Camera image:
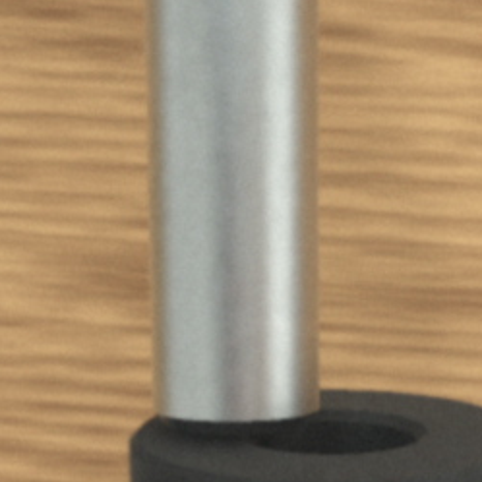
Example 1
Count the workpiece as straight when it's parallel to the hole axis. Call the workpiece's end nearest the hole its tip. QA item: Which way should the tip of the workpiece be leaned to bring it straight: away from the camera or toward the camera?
The tip should be leaned 5° away from the camera.
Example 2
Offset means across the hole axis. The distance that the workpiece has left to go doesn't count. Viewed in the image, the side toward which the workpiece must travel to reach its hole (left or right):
Right
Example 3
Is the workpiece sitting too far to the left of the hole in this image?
Yes
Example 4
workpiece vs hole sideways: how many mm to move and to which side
4.8 mm, right
